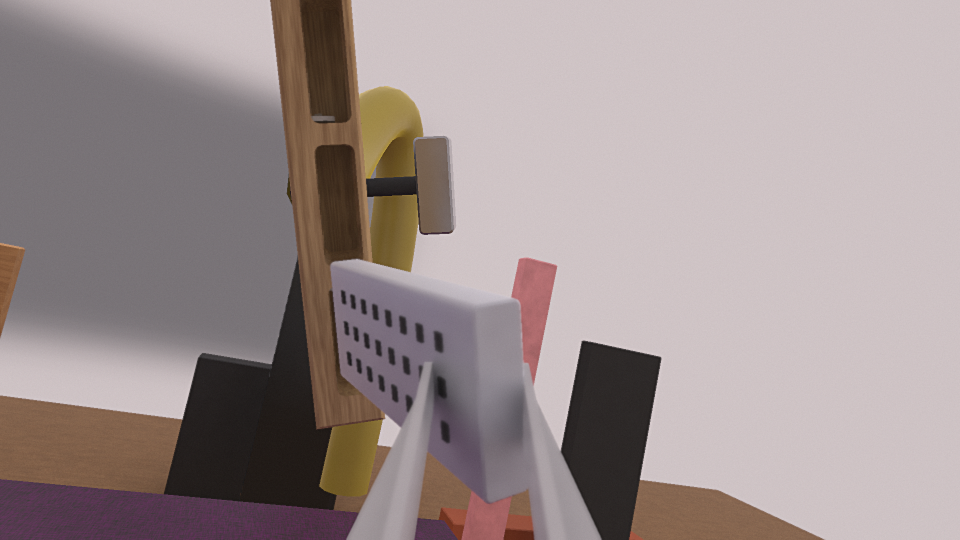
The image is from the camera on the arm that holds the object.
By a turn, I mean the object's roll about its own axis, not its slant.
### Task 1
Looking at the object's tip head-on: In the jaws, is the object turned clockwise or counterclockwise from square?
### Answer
Clockwise

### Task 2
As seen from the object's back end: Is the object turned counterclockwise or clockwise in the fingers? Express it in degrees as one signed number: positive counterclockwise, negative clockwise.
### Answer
5

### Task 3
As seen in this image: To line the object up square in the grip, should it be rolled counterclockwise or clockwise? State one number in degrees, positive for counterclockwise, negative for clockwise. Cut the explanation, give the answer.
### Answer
-5

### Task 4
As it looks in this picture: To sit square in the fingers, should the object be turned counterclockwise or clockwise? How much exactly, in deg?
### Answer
Clockwise, 5°

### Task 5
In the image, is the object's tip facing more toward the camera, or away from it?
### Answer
Away
